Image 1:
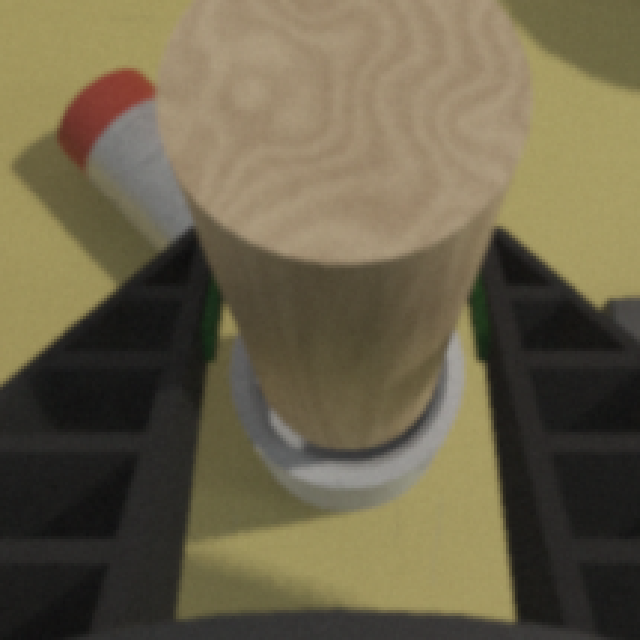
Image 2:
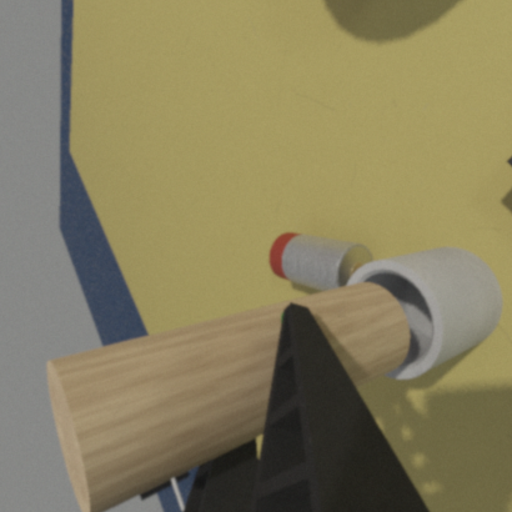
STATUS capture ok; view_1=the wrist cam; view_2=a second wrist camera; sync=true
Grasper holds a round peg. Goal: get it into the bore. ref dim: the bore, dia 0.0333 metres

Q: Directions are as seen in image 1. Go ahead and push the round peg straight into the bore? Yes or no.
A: Yes. It's lined up and straight, so push it straight in.
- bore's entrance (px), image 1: (347, 367)
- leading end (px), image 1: (347, 357)
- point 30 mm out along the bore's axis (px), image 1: (347, 320)
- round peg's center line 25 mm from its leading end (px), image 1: (347, 315)
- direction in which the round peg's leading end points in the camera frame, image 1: [0.00, 0.39, 0.92]
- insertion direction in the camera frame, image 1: [0.00, 0.39, 0.92]
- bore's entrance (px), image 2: (386, 320)
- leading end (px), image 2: (369, 327)
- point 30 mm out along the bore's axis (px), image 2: (324, 342)
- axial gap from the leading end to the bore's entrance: 9.4 mm
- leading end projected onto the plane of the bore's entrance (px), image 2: (387, 321)
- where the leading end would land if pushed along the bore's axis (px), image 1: (347, 370)
